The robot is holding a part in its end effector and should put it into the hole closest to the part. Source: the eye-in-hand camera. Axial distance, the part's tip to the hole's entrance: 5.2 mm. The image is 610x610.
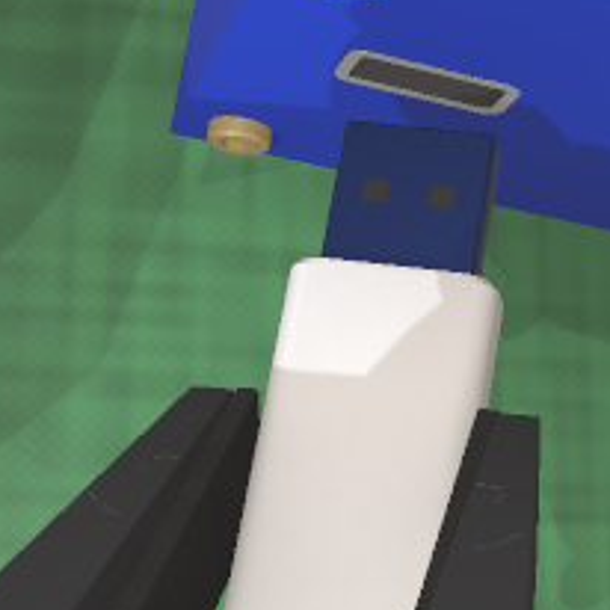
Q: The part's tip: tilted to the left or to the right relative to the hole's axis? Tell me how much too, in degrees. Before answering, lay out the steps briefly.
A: Tip at [424, 136]
30 mm back along its center line: [359, 511]
If it were straight, that would be at [372, 513]
The difference has a component of 13.3 px to the left
At about 13.57 px/mm, that's 13.3 / 13.57 = 1.0 mm
Its tail end leans asin(1.0 / 30) = 2° that way, so its tip points to the right
Answer: right, 2°
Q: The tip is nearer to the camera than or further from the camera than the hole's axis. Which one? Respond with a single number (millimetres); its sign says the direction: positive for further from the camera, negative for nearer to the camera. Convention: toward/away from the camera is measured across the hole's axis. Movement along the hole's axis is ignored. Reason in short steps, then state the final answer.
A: Tip at [424, 136], hole at [427, 83]
Gap along the axis ≈ 5.2 mm
Pushed straight in, it lands at [432, 77]
Its miss has a component of 6.7 px nearer to the camera
Scale that way ≈ 4.66 px/mm
Offset = 6.7 / 4.66 = 1.4 mm
Answer: -1.4
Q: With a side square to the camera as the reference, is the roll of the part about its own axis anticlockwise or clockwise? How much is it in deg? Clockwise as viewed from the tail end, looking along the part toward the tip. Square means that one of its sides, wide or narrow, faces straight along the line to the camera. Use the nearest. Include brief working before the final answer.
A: Across its tip, its midline runs from [351, 129] to [498, 144]
Square to the camera, that would run from [349, 123] to [498, 149]
So it's rolled about 12° anticlockwise
Answer: anticlockwise, 12°
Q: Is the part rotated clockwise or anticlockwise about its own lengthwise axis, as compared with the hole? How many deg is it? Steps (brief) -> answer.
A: Across its tip, its midline runs from [351, 129] to [498, 144]
Matched to the hole, that would run from [352, 117] to [494, 155]
So it's rolled about 25° anticlockwise
Answer: anticlockwise, 25°
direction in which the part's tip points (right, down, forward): [0.14, -0.93, 0.34]
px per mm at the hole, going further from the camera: 4.6
